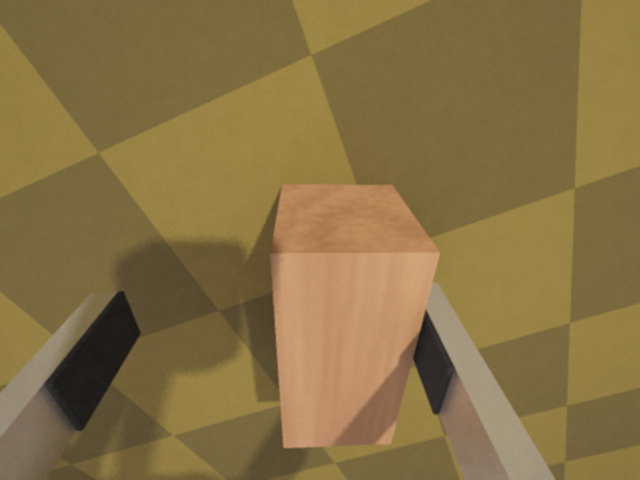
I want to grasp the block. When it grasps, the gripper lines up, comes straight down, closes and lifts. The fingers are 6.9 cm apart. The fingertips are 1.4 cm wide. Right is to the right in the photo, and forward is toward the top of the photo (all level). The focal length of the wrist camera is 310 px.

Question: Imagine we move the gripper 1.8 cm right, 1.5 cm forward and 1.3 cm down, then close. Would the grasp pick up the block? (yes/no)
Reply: yes
